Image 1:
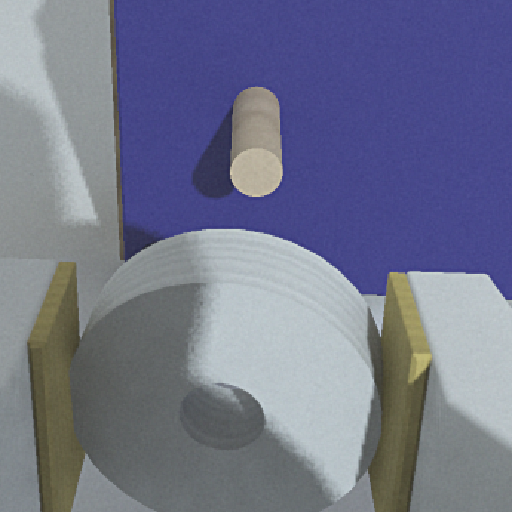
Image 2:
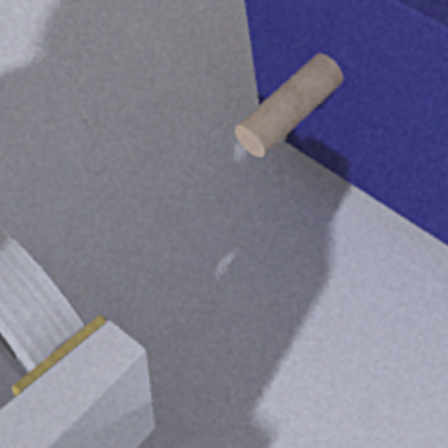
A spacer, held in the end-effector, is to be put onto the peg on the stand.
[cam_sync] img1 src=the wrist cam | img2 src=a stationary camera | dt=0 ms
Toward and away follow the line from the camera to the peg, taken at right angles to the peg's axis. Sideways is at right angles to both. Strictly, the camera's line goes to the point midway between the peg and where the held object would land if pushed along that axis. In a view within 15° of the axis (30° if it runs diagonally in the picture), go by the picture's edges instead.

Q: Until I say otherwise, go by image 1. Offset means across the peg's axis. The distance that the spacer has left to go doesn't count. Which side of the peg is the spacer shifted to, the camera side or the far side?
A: The camera side, 1.3 mm.

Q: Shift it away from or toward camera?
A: Away

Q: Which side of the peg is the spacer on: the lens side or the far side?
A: the lens side

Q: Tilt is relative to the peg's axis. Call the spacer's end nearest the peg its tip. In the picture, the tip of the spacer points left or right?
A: right

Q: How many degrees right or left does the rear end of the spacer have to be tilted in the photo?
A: 6° right.

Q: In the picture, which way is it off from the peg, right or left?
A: left

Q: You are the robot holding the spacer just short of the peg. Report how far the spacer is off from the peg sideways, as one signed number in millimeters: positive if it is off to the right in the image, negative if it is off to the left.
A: -2.2 mm
